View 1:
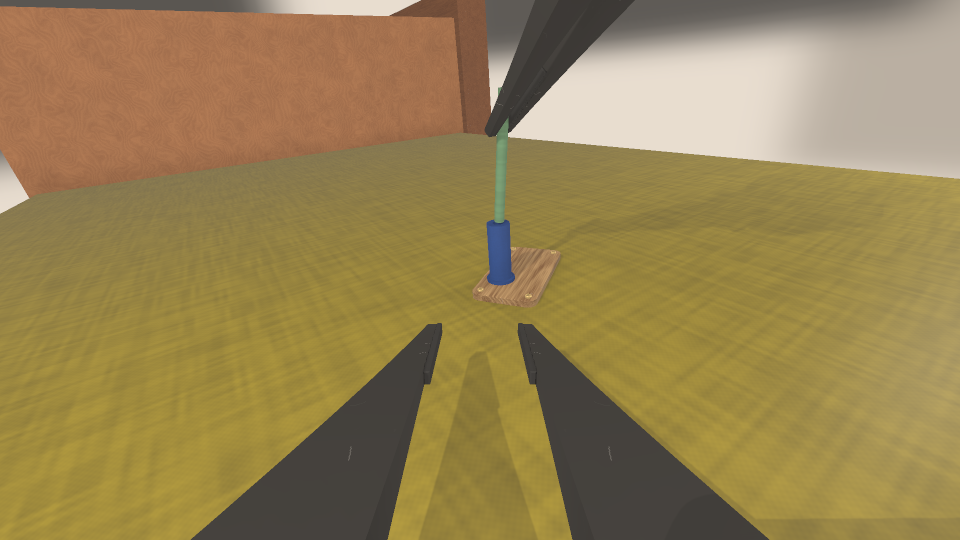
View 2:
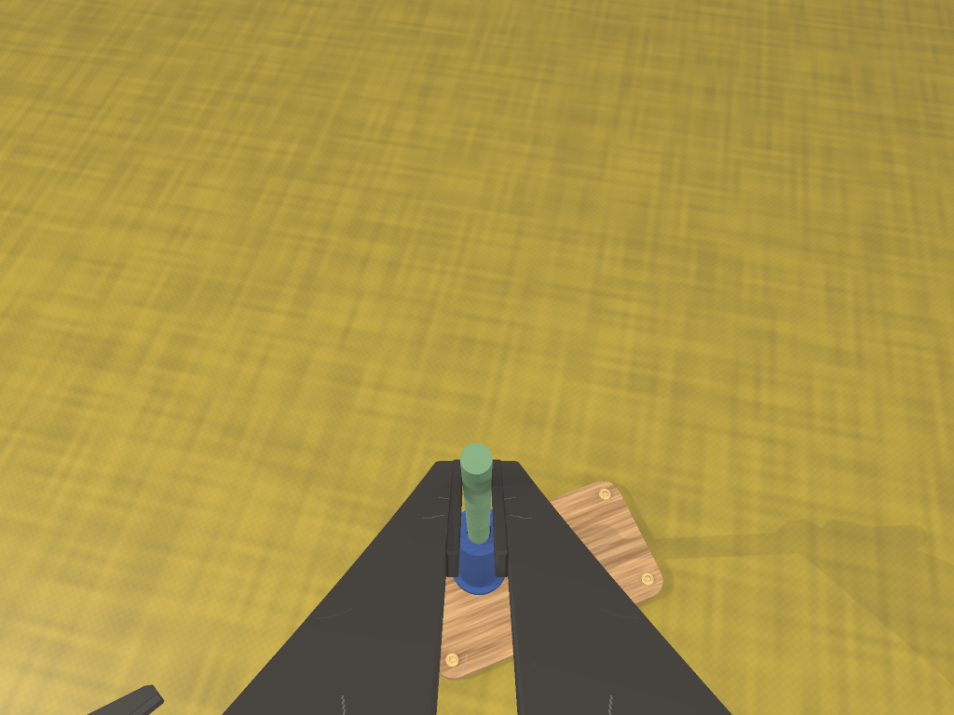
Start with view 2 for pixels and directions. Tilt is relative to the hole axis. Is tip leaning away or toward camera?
away

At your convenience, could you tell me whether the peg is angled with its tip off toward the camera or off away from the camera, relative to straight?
Away

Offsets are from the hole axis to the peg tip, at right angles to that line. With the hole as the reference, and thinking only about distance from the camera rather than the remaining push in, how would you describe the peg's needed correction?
Further from the camera

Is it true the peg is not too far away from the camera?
Yes
